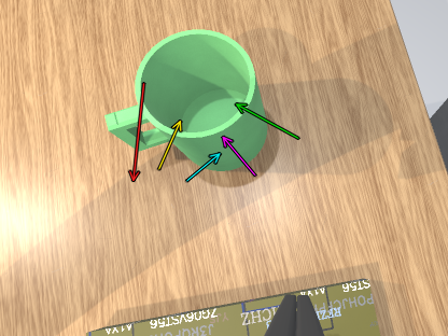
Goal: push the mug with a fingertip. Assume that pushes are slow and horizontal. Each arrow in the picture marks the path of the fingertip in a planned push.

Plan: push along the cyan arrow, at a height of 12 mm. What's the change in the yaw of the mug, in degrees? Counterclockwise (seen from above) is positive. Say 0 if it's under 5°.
21
